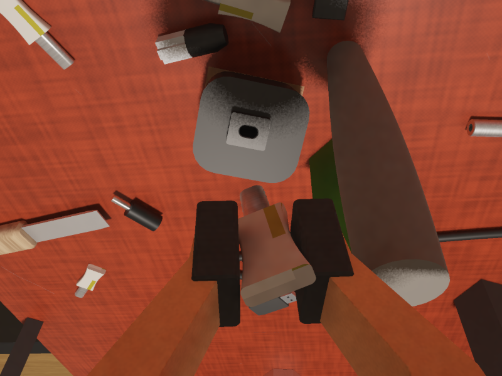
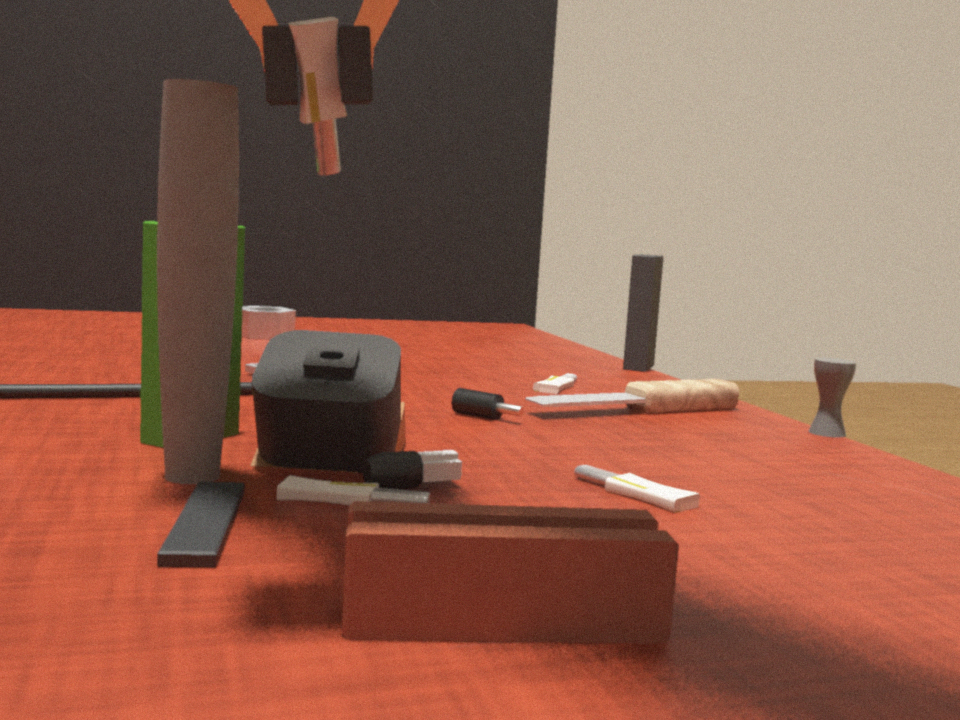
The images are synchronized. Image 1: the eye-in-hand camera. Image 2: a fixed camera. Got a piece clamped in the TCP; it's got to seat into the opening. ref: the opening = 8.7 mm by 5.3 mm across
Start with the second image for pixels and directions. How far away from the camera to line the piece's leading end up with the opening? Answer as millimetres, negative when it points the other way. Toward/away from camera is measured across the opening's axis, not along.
-4
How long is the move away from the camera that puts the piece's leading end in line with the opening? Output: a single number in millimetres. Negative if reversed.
-4
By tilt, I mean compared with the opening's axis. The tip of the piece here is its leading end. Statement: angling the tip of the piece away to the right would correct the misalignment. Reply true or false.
false
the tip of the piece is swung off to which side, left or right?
right
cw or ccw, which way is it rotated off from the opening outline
ccw
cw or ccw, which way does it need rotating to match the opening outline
cw
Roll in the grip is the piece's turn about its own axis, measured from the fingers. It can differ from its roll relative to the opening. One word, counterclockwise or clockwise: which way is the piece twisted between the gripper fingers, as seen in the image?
counterclockwise
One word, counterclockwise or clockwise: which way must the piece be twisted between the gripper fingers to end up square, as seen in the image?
clockwise
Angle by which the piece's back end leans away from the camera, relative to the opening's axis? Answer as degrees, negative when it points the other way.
1
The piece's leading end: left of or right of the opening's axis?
Right
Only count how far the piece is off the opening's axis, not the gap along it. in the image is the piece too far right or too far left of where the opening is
too far right
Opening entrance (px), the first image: (248, 131)
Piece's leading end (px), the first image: (251, 193)
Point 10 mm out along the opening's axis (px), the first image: (249, 136)
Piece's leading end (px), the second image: (329, 172)
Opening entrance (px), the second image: (331, 354)
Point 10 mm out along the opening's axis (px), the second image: (330, 331)
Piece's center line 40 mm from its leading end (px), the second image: (316, 51)
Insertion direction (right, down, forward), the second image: [-0.05, 0.84, 0.53]
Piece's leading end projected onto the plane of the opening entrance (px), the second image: (335, 348)
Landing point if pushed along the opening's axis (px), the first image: (244, 140)
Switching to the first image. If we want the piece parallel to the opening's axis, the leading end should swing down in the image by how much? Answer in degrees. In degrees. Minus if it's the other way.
1
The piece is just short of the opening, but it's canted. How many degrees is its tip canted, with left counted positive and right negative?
+4°
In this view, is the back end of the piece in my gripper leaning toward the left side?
No
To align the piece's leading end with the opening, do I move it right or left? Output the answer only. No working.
Right
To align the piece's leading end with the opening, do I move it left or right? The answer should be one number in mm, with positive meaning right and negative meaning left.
2
